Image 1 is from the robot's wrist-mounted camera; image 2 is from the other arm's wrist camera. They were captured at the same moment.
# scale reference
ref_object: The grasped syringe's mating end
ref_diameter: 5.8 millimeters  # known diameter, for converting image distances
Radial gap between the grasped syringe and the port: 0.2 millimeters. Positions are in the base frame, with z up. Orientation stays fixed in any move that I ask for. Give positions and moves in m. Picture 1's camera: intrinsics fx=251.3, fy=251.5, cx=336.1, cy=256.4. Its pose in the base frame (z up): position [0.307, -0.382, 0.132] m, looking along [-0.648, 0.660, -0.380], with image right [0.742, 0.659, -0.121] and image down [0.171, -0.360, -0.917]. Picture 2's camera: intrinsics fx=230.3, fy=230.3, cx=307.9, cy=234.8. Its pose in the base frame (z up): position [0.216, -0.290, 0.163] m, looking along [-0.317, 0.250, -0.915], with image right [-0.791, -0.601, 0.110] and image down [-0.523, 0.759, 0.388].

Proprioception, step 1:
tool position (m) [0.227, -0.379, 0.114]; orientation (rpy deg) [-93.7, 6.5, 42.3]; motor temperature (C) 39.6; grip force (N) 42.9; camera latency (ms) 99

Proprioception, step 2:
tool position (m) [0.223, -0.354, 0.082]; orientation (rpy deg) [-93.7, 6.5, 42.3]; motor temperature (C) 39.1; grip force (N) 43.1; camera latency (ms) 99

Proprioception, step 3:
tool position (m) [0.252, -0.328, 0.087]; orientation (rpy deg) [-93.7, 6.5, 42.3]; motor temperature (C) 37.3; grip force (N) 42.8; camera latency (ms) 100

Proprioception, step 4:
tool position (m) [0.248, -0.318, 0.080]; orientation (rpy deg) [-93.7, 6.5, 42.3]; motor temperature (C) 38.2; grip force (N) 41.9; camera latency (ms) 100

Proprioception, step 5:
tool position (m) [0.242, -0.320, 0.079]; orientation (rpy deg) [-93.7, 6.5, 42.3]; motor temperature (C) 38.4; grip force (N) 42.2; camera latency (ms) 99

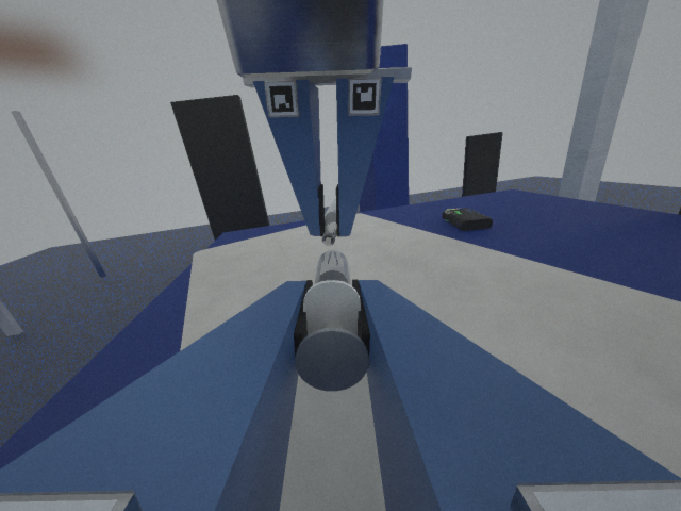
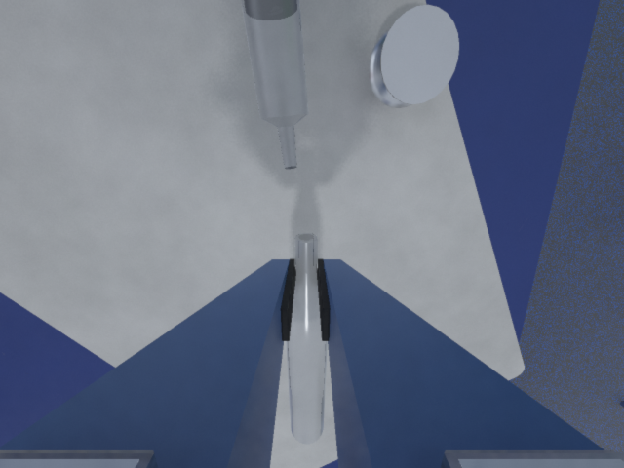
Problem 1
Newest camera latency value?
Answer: 99 ms
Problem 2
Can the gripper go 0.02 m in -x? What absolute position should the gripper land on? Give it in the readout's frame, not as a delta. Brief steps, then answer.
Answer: Now at [0.242, -0.320, 0.079]
Move by [-0.020, 0.000, 0.000]
x: 0.242 - 0.020 = 0.222
y: -0.320 + 0.000 = -0.320
z: 0.079 + 0.000 = 0.079
So: [0.222, -0.320, 0.079]
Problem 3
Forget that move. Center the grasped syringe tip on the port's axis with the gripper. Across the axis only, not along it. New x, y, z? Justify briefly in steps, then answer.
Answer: Now at [0.242, -0.320, 0.079]
Move by [-0.004, -0.003, 0.001]
x: 0.242 - 0.004 = 0.238
y: -0.320 - 0.003 = -0.323
z: 0.079 + 0.001 = 0.080
So: [0.238, -0.323, 0.080]
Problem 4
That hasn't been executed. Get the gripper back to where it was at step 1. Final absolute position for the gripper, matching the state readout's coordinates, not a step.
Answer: [0.227, -0.379, 0.114]
